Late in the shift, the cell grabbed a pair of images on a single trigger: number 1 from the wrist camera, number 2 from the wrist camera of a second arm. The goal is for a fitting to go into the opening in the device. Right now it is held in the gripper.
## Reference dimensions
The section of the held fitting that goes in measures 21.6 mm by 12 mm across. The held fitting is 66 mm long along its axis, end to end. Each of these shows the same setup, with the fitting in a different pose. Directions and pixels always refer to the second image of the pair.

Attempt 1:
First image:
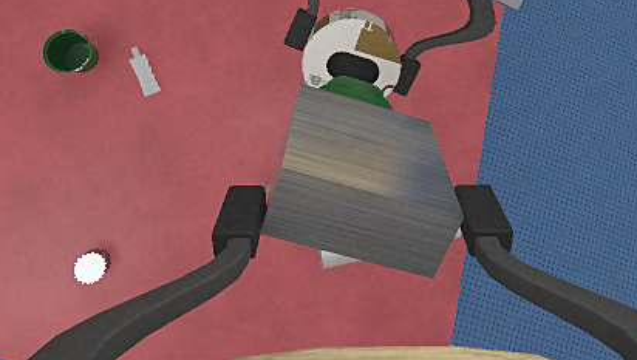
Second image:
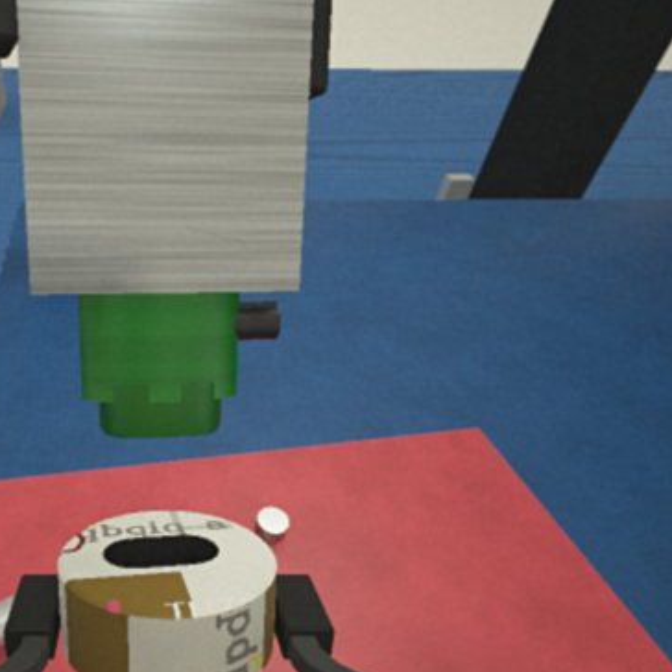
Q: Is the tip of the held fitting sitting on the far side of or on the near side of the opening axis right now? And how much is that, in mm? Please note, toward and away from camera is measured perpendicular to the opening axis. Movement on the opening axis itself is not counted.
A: 0 mm

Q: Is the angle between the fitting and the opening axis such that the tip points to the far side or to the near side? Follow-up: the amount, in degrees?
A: 0 degrees

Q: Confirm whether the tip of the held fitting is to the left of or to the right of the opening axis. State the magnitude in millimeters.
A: 0 mm

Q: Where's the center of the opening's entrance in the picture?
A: (161, 550)

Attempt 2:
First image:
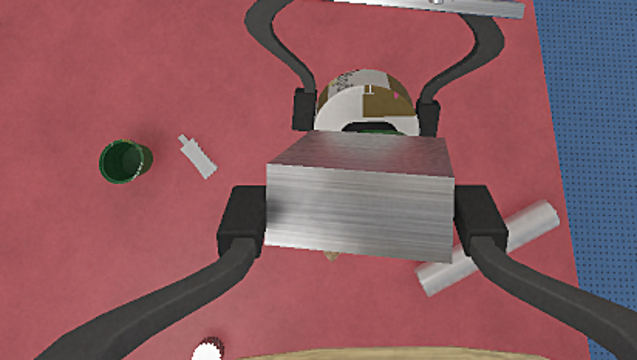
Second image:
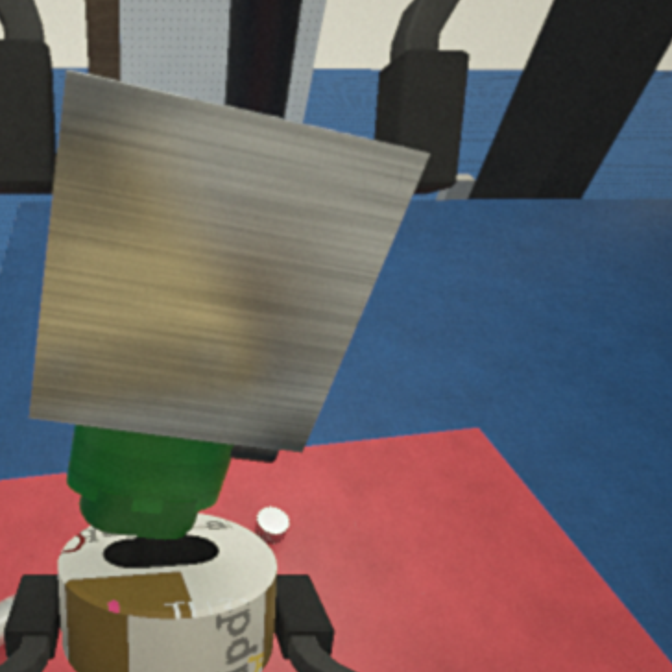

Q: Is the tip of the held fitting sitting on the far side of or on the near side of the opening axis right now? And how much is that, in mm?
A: 1 mm to the near side

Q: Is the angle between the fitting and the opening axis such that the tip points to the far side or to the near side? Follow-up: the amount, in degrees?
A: 18 degrees to the far side

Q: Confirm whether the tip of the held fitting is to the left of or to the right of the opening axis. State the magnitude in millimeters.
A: 4 mm left

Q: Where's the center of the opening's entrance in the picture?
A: (161, 550)

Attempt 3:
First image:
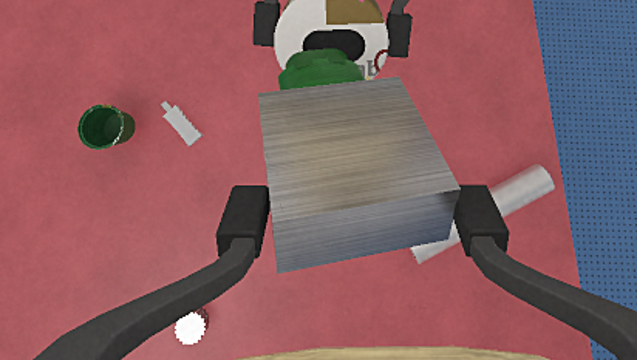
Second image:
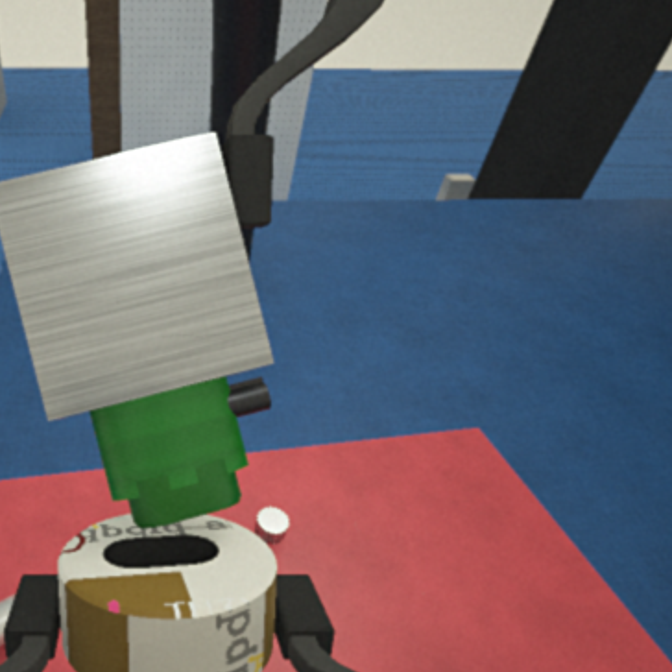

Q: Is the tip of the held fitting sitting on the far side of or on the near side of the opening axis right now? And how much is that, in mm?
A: 5 mm to the far side

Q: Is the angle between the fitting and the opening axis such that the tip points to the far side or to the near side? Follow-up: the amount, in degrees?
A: 12 degrees to the near side

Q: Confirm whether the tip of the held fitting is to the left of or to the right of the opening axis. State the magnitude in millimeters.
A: 5 mm right

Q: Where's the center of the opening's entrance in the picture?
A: (161, 550)
